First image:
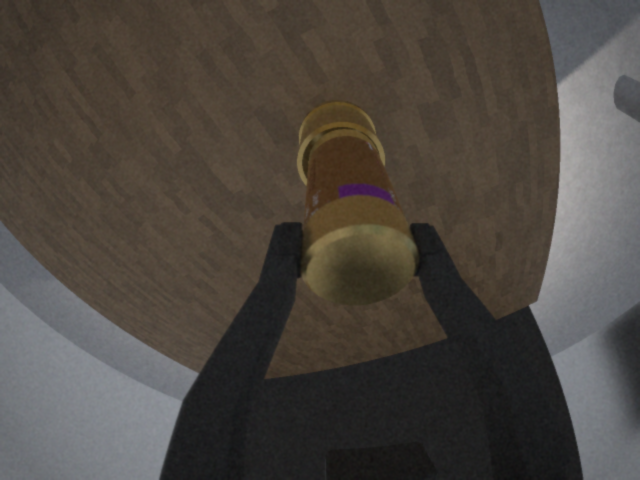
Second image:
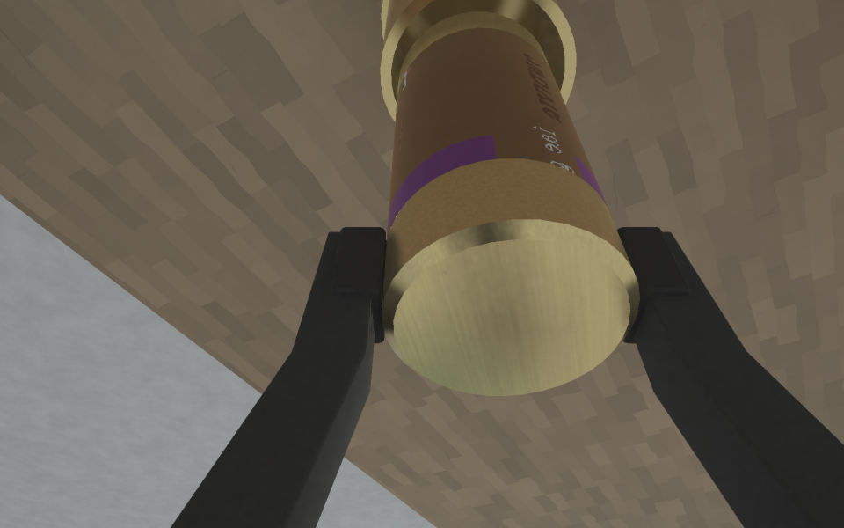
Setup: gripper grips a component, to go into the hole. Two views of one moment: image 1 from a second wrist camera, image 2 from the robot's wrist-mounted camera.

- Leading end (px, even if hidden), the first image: [343, 160]
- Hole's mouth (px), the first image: [341, 163]
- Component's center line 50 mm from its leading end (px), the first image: [351, 207]
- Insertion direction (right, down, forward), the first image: [0.00, -0.67, 0.74]
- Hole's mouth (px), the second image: [477, 78]
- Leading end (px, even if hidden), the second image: [472, 87]
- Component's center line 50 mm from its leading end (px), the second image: [488, 188]
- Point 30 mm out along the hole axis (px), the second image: [487, 132]
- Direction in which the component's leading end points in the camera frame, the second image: [0.00, -0.68, 0.74]
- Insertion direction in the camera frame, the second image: [0.00, -0.68, 0.74]
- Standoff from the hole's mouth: 0.2 mm
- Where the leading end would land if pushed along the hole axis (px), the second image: [472, 86]
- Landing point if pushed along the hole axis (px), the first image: [343, 160]
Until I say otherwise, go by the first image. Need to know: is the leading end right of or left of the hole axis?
Right
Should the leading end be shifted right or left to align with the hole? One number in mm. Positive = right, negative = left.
-1.6
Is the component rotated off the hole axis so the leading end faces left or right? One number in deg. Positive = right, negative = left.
0
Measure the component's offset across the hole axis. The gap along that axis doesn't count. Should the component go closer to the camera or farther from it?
Farther
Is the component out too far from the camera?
No
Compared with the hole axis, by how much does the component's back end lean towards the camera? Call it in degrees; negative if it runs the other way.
0
